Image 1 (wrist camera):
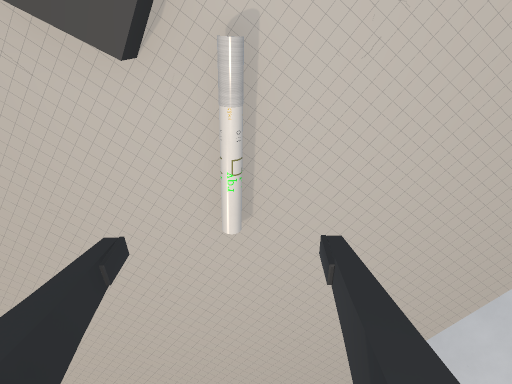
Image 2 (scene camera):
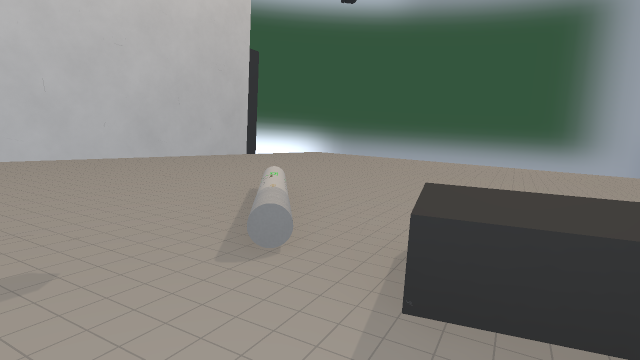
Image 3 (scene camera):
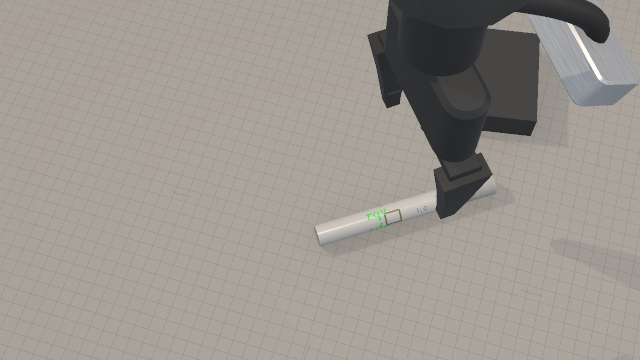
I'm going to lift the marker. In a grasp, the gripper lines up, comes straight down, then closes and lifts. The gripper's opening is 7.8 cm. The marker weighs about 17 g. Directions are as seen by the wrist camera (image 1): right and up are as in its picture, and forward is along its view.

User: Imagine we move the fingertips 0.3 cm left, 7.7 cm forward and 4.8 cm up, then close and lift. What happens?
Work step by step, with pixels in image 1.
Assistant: Open fingertips: [173, 152] and [290, 150]
Their height above the table: 2.2 cm
Way in: clear.
Between the pads: nothing. They close 0.6 cm short of it.
Answer: The fingers miss it, and close on air.

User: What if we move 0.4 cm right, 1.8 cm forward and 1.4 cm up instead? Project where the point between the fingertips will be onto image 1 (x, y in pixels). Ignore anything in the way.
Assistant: [236, 207]

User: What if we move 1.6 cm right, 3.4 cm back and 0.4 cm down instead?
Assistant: [264, 280]
